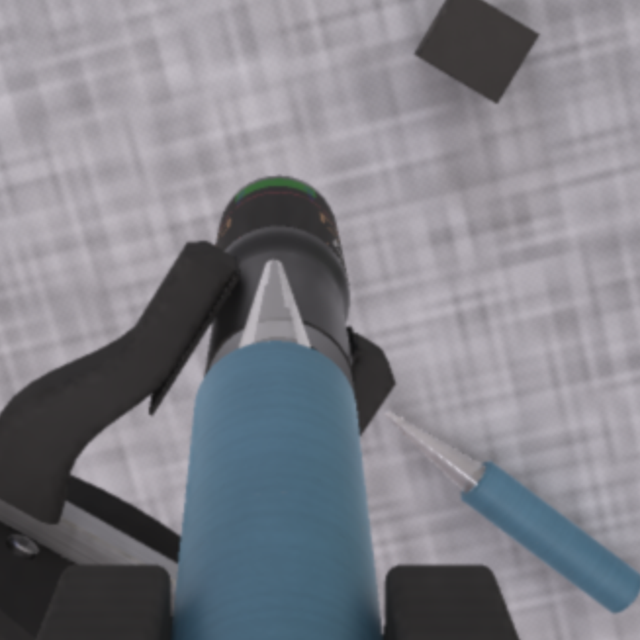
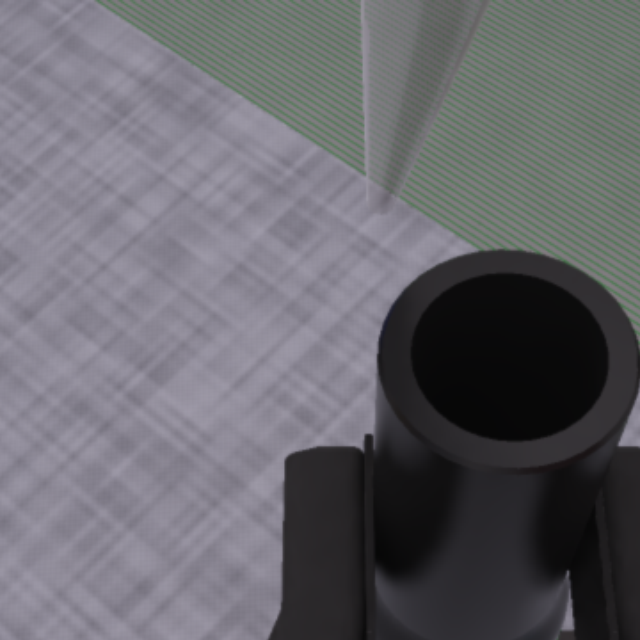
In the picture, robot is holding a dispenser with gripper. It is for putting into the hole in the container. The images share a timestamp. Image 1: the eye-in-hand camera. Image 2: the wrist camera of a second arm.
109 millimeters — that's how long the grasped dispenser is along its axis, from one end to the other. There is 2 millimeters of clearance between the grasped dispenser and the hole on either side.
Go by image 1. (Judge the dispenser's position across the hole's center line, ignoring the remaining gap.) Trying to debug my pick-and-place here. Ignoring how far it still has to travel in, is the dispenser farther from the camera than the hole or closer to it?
Closer
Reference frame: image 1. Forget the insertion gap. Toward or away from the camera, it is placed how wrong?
Too much toward the camera
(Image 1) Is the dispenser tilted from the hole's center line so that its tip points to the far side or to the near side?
near side
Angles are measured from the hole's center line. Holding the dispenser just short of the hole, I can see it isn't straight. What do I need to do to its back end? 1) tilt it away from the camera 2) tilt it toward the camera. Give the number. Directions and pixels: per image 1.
2
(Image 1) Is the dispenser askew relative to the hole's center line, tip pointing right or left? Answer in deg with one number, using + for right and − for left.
-0.2
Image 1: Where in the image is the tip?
[273, 267]
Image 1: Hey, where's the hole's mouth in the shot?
[279, 391]
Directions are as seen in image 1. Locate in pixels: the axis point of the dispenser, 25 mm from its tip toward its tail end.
[274, 350]
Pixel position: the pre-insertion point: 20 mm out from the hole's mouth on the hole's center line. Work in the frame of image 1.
[279, 443]
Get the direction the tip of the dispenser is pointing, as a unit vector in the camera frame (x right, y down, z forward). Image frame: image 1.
[-0.01, -0.46, 0.89]
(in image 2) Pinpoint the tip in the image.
[380, 202]
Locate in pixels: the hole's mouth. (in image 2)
[509, 354]
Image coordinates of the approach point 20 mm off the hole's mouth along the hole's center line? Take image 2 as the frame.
[544, 188]
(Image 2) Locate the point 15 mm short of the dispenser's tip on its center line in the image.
[403, 91]
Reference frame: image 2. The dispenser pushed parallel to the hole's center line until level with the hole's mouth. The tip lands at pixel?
[380, 209]
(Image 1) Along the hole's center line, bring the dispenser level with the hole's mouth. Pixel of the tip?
[273, 266]
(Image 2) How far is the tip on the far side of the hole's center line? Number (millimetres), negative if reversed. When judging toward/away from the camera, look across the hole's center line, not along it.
13.0
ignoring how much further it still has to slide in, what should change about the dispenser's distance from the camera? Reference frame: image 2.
make it closer
